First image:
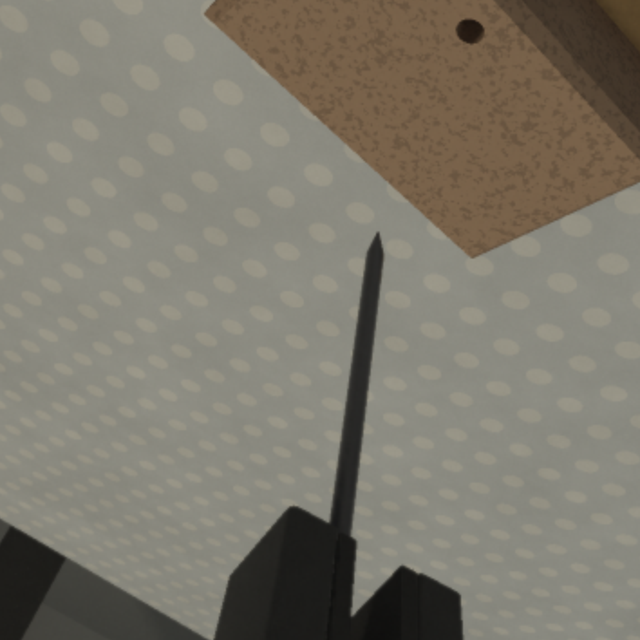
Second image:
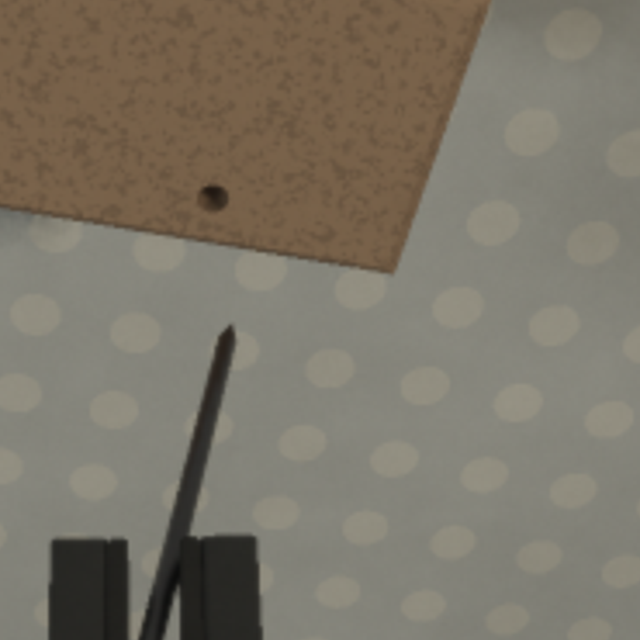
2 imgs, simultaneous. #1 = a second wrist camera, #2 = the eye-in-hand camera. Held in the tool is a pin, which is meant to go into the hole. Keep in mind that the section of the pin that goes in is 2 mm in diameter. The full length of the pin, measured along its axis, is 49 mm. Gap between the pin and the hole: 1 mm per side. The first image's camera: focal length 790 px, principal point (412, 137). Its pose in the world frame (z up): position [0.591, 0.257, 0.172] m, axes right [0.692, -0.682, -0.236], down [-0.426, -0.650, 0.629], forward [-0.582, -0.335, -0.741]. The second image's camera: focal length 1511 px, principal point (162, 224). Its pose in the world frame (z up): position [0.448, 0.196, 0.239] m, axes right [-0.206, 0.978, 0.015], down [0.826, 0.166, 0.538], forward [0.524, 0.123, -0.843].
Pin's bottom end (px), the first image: (378, 232)
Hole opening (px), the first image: (470, 31)
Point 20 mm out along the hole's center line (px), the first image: (439, 122)
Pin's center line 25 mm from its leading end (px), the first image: (348, 465)
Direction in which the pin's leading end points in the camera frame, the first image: [0.07, -0.73, 0.68]
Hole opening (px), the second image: (213, 198)
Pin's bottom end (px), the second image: (231, 324)
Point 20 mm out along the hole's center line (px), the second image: (220, 293)
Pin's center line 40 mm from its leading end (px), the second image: (156, 617)
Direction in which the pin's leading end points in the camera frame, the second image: [0.18, -0.52, 0.83]
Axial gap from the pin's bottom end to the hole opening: 34.1 mm
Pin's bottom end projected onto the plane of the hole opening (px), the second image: (216, 154)
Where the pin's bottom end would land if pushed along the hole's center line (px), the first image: (443, 58)

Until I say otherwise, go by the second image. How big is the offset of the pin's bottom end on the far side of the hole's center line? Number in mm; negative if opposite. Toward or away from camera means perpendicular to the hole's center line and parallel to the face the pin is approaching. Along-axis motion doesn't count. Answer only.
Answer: -6.1

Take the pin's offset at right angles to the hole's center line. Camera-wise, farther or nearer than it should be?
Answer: Nearer

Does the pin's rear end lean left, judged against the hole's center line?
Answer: Yes

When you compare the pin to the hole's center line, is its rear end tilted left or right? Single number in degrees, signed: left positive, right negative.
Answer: 11

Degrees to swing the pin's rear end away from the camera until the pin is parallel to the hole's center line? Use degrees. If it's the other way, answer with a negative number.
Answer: 2

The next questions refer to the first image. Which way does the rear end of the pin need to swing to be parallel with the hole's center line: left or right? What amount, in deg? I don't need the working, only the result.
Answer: Left, 11°

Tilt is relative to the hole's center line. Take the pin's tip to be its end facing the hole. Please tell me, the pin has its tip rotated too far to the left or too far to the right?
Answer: Too far to the left.
